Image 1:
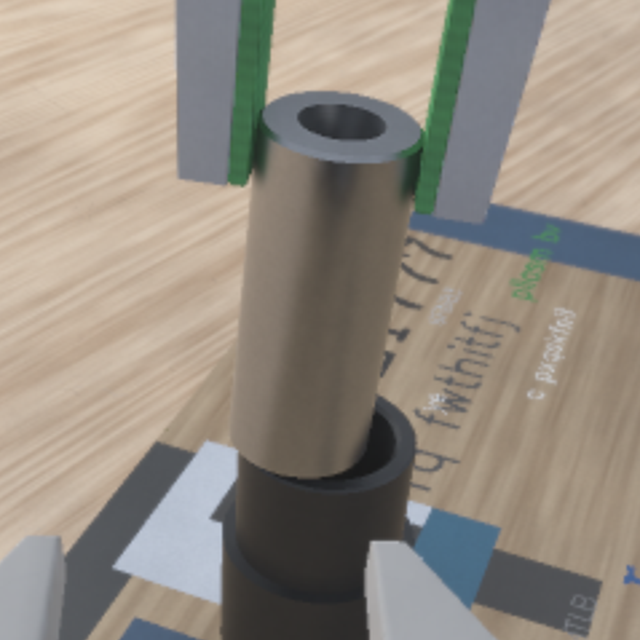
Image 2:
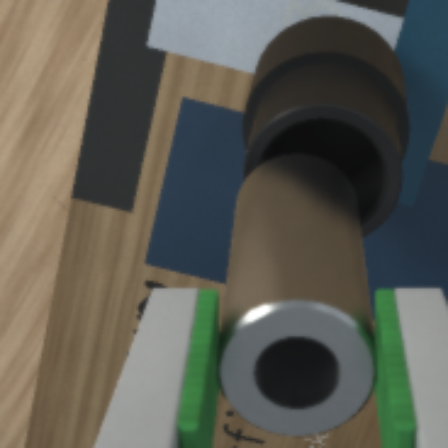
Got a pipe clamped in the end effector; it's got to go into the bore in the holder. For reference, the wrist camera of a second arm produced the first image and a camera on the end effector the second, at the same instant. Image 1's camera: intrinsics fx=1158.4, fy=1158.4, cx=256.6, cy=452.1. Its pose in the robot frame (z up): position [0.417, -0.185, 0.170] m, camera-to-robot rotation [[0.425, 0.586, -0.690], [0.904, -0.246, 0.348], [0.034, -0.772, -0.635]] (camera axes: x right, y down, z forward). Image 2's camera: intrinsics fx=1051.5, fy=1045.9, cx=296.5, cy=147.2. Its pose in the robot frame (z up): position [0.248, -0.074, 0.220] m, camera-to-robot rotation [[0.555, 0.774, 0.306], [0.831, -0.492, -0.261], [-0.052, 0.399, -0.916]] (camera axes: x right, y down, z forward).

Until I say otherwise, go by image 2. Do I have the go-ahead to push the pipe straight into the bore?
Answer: No. Tilt the pipe's rear end 3° left, pivoting on its tip. Move the pipe 0.36 cm right and 0.47 cm closer to the camera. Then slide it straight in.
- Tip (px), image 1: [298, 432]
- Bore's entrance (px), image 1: [327, 432]
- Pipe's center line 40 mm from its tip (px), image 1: [335, 165]
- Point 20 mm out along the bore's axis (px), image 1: [338, 314]
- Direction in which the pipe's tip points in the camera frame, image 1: [-0.09, 0.78, 0.62]
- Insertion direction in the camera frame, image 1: [-0.03, 0.77, 0.64]
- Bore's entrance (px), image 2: [322, 178]
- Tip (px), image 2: [297, 209]
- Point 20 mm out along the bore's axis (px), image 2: [318, 237]
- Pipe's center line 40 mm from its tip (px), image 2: [297, 348]
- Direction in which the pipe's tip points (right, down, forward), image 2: [0.00, -0.38, 0.93]
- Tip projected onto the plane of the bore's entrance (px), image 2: [297, 202]
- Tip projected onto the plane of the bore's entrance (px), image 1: [296, 448]

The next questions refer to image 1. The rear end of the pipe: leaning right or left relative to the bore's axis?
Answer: Right

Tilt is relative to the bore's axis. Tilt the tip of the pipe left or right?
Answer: Right
